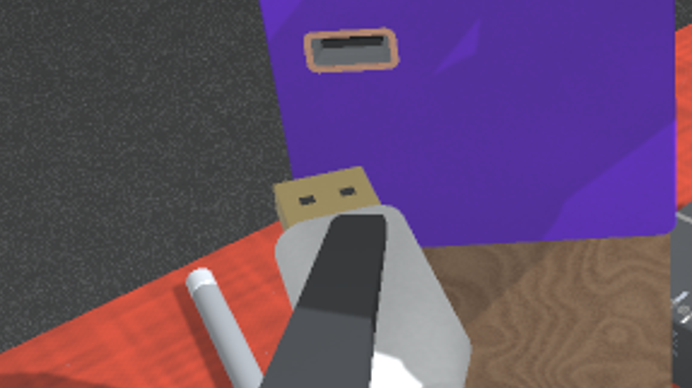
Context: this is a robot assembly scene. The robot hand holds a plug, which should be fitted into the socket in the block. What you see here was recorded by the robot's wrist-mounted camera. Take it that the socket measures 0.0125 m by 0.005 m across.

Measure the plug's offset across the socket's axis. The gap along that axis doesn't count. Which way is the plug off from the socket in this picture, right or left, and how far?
Right, 1.5 mm
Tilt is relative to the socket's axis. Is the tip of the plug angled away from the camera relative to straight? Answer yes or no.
yes
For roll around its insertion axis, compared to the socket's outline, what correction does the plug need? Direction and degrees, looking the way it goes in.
Counterclockwise 4°
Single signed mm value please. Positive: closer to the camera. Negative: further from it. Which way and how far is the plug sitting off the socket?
-3.8
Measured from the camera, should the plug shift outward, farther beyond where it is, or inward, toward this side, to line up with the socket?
Inward
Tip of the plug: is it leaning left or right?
Left.
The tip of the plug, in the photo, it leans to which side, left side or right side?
left
